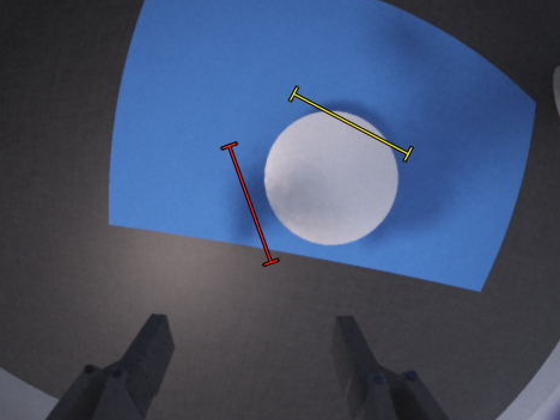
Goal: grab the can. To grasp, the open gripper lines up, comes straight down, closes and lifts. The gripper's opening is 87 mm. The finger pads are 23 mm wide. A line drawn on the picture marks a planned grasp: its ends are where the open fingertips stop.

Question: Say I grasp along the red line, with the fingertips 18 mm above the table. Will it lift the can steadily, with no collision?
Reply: No.
